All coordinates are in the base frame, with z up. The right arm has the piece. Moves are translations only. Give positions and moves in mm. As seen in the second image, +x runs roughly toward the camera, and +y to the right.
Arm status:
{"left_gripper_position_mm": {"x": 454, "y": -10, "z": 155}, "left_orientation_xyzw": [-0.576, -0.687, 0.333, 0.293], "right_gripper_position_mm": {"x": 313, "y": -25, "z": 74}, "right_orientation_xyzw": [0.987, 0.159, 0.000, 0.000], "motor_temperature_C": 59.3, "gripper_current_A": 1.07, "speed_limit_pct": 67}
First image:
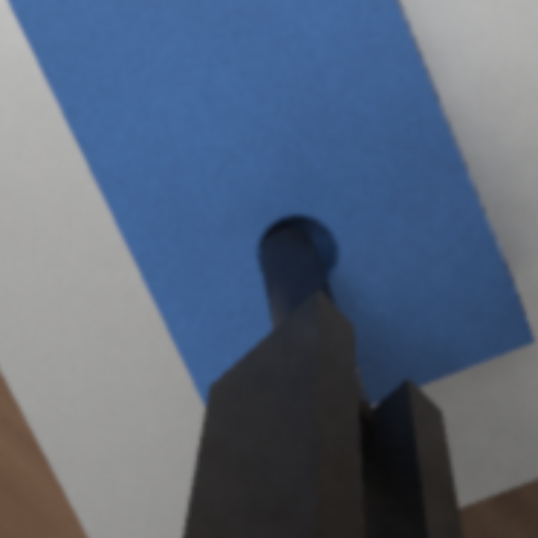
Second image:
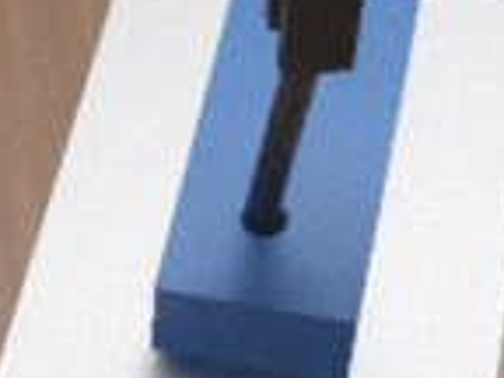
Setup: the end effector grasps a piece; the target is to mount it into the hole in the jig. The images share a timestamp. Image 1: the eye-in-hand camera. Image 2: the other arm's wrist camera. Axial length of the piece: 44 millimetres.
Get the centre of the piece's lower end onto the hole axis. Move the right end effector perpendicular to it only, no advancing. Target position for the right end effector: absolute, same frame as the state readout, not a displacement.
{"x": 313, "y": -24, "z": 74}

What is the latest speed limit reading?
67%
